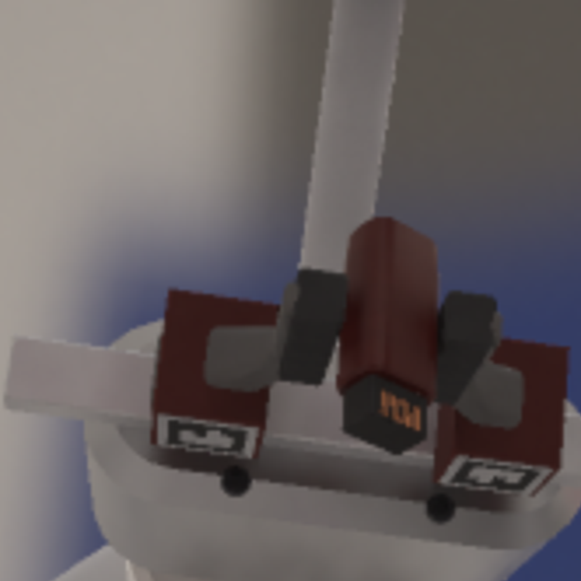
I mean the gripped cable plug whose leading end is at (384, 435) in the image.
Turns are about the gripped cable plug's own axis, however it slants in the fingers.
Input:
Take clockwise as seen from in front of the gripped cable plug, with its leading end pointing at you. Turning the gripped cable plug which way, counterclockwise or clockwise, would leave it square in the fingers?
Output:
counterclockwise

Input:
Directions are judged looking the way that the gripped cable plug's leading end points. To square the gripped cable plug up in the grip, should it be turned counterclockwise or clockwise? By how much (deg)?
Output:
clockwise, 28.3 degrees
